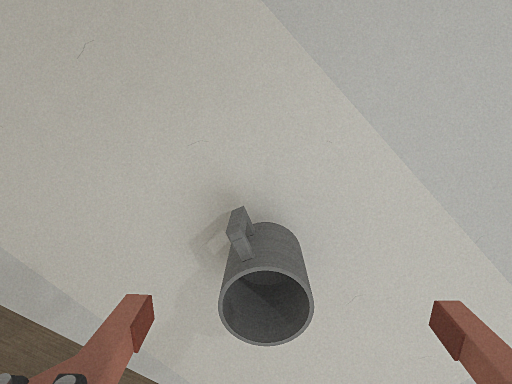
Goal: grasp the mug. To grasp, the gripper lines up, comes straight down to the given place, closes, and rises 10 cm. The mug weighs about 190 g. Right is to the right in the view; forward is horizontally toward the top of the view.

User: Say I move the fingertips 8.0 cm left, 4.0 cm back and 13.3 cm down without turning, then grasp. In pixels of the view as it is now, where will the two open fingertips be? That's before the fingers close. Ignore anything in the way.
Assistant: (121, 235) and (234, 237)

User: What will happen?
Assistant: A finger hits the mug on the way in.

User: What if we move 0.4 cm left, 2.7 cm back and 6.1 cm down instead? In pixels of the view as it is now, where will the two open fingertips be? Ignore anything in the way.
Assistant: (190, 272) and (356, 275)

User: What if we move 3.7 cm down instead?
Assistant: (181, 253) and (387, 256)

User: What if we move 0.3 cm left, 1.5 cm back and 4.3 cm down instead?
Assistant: (181, 272) and (371, 275)

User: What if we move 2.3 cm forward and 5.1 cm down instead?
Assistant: (186, 196) and (381, 198)
